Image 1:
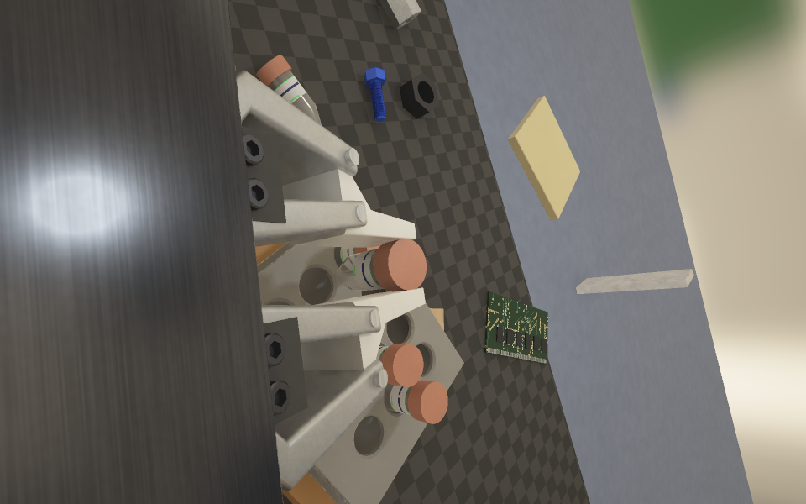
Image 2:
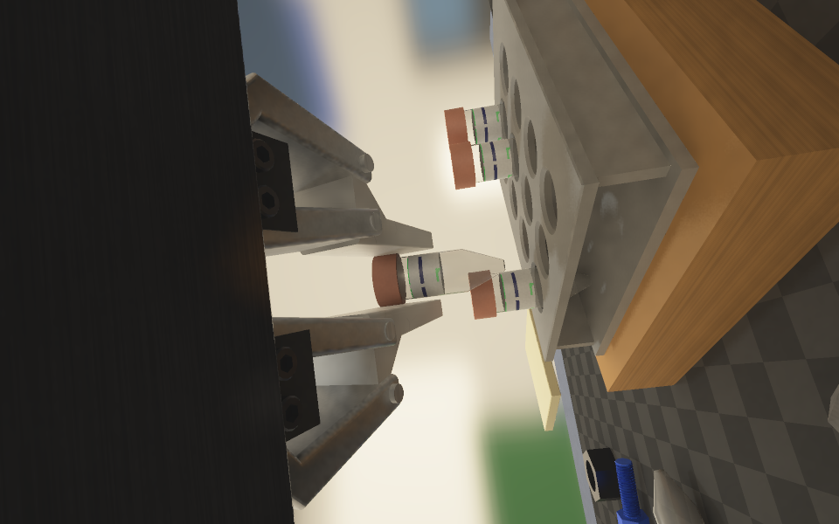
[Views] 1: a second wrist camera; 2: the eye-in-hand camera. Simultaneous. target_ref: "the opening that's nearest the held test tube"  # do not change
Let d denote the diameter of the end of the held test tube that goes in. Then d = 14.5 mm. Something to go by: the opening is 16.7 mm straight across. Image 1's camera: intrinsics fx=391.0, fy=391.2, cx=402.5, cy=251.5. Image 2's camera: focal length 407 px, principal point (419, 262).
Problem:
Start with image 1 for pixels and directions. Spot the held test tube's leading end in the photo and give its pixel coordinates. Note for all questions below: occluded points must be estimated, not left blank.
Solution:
(338, 275)
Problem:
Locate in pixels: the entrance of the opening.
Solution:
(318, 285)
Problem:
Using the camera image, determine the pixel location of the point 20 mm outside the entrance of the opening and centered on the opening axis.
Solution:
(343, 281)
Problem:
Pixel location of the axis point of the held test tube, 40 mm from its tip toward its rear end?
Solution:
(403, 265)
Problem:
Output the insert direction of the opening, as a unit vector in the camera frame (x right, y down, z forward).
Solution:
[-0.66, 0.14, 0.73]
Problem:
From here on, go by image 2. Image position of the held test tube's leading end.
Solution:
(504, 265)
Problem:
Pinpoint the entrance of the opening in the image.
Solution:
(541, 250)
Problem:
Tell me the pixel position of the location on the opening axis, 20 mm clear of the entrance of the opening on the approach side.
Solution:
(478, 259)
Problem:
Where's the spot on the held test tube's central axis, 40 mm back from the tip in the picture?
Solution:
(385, 280)
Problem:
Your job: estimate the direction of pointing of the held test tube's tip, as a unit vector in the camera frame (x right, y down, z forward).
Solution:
[0.99, -0.13, -0.11]
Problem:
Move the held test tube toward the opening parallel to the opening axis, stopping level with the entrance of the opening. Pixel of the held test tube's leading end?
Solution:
(541, 259)
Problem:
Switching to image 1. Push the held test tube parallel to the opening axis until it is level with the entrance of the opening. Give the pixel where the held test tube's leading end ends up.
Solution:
(323, 278)
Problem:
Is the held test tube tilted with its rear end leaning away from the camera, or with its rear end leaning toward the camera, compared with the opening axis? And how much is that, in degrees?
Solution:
0°
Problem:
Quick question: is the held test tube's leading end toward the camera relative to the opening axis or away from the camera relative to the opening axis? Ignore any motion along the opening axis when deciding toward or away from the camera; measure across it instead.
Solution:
away
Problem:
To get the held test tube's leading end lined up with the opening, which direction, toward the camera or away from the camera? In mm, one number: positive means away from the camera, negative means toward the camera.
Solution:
-3.2
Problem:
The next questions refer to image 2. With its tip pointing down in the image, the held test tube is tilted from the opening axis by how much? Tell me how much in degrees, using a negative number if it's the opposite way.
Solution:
0
